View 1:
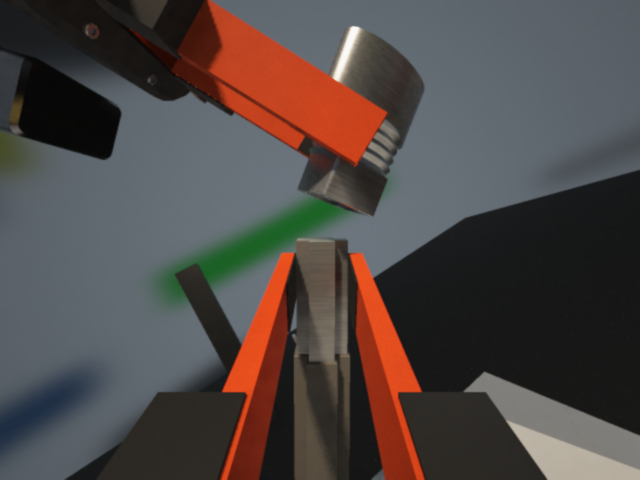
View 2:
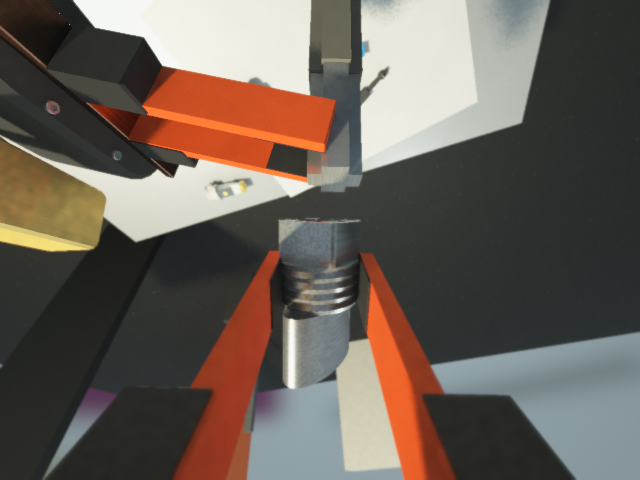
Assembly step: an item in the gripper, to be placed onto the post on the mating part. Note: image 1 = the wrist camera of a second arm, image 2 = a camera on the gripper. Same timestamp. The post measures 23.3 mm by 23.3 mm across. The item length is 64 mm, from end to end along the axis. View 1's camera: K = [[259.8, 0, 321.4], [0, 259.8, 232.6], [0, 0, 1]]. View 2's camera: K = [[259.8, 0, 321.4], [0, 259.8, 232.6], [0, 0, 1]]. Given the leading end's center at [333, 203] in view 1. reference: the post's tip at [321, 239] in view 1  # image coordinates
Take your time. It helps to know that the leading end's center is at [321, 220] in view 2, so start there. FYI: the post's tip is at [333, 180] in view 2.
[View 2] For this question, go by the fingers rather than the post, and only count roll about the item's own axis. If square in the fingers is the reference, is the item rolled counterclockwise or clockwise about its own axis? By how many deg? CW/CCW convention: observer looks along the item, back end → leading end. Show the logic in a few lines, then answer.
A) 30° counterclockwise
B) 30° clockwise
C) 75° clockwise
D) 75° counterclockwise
Across its leading end, its midline runs from [296, 219] to [350, 221]
Square in the fingers, that would run from [290, 219] to [352, 220]
So it's rolled about 30° counterclockwise
=> A
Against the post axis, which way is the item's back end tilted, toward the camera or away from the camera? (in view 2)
away
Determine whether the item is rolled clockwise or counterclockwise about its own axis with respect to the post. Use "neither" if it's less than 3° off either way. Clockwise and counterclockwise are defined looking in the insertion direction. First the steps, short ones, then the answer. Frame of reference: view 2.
Across its leading end, its midline runs from [296, 219] to [350, 221]
Matched to the post, that would run from [290, 219] to [352, 220]
So it's rolled about 30° counterclockwise
=> counterclockwise
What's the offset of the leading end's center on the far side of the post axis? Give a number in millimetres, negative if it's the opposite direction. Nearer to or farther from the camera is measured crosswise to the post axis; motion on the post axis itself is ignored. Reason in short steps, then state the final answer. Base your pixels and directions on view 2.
View 2: leading end at [321, 220], post at [333, 180]
View 1: leading end at [333, 203], post at [321, 239]
Let g be the gap along the axis, d the offset away from view 2's camera, and s the offset to the right in view 2
s ≈ -5.2 mm
In view 2 it looks 17.1 mm out along the axis: 0.89 g + 0.45 d + 0.01 s = 17.1
In view 1 it looks 5.3 mm across the axis (right is positive): 1.0 d - 0.02 s = 5.3
Solving: g = 16.6 mm, d = 5.2 mm
=> 5.2
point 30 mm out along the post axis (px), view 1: [321, 174]
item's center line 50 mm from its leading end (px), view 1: [374, 95]
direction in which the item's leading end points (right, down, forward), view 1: [-0.36, 0.93, 0.05]
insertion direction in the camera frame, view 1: [0.00, 1.00, 0.06]
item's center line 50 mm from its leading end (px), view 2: [319, 329]
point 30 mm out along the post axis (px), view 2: [333, 247]
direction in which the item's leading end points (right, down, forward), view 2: [0.01, -1.00, -0.09]
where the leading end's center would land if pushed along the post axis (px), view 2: [322, 185]
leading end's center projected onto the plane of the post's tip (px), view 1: [333, 240]
